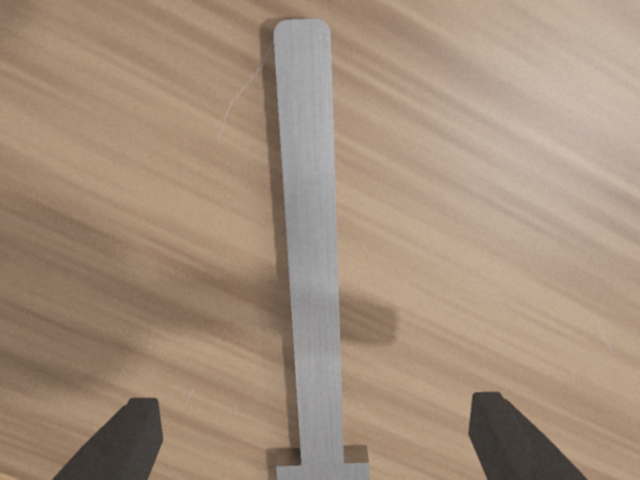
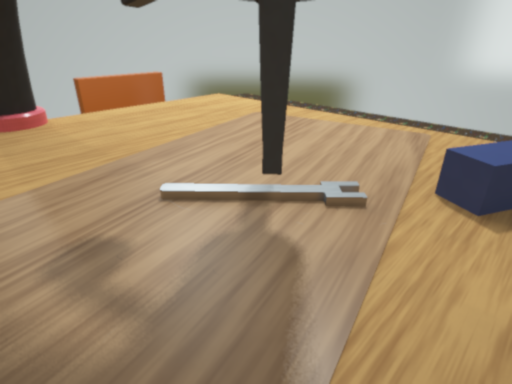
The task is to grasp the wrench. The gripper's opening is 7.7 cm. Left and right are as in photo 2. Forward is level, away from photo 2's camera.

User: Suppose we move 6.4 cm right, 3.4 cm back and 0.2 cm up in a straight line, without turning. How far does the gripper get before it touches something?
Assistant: All the way
